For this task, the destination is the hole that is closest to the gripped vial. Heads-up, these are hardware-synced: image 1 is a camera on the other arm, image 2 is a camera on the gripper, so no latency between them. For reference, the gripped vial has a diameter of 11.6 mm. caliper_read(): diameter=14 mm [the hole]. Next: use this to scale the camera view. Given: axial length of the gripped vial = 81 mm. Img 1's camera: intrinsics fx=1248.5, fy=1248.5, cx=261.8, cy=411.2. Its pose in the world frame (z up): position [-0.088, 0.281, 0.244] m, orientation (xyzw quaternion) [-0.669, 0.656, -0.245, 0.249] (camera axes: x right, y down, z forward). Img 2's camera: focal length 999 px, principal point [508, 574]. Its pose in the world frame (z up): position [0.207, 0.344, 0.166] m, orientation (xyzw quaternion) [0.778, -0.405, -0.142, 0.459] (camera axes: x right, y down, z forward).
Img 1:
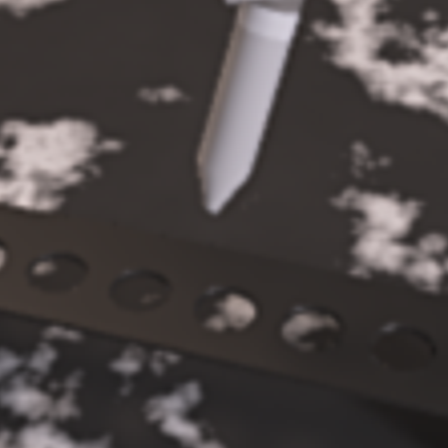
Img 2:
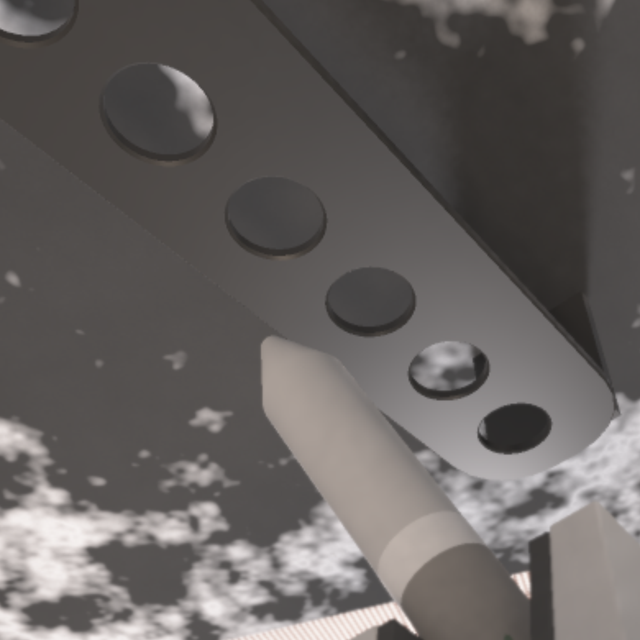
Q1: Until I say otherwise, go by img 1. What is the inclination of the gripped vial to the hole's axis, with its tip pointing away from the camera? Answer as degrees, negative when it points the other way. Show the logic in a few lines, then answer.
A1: If it were straight, the gripped vial would be seen about 50° from end-on
It's seen about 68° from end-on
Its tail end leans 68 - 50 = 18° away from the camera, so its tip points toward the camera
Answer: -18

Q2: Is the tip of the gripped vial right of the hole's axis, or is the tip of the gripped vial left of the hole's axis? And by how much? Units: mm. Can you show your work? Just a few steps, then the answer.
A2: Tip at [211, 208], hole at [224, 308]
Gap along the axis ≈ 29.2 mm
Pushed straight in, it lands at [215, 304]
Its miss has a component of 9.7 px left
Scale that way ≈ 4.22 px/mm
Offset = 9.7 / 4.22 = 2.3 mm
Answer: Left, 2.3 mm

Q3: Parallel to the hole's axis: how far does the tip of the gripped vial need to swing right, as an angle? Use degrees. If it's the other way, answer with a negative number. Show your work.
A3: Tip at [211, 208]
30 mm back along its center line: [249, 78]
If it were straight, that would be at [206, 92]
The difference has a component of 43.6 px right
At about 4.89 px/mm, that's 43.6 / 4.89 = 8.9 mm
Its tail end leans asin(8.9 / 30) = 17° that way, so its tip points left
Answer: 17

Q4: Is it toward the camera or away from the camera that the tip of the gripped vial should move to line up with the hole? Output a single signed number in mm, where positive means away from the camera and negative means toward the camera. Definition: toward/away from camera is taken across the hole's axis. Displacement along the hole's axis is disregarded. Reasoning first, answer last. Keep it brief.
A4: Img 1: tip at [211, 208], hole at [224, 308]
Img 2: tip at [271, 345], hole at [276, 219]
Let g be the gap along the axis, d the offset away from img 1's camera, and s the offset to the right in img 1
s ≈ -2.3 mm
In img 1 it looks 22.0 mm out along the axis: 0.71 g + 0.7 d = 22.0
In img 2 it looks 15.6 mm out along the axis: 0.6 g - 0.71 d + 0.36 s = 15.6
Solving: g = 29.3 mm, d = 1.7 mm
Answer: -1.7
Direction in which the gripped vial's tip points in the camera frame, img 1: [-0.28, 0.82, 0.50]
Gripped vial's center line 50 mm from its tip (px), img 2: [468, 610]
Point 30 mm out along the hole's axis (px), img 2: [282, 363]
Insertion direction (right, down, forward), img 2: [-0.15, -0.83, 0.54]
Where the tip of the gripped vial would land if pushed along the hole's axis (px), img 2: [266, 204]
